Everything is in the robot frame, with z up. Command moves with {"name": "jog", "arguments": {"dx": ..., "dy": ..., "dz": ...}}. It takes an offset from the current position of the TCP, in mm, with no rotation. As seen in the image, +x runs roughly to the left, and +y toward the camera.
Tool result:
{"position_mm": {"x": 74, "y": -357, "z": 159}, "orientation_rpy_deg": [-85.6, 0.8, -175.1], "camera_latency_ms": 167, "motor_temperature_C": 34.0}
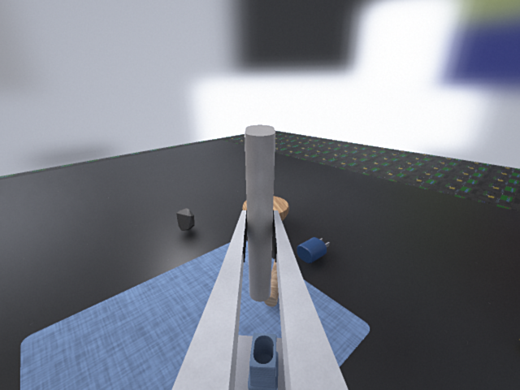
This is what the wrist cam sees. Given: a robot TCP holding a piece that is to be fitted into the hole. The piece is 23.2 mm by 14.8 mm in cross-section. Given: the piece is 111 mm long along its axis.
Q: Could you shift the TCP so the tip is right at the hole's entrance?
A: {"name": "jog", "arguments": {"dx": -2, "dy": -1, "dz": -65}}
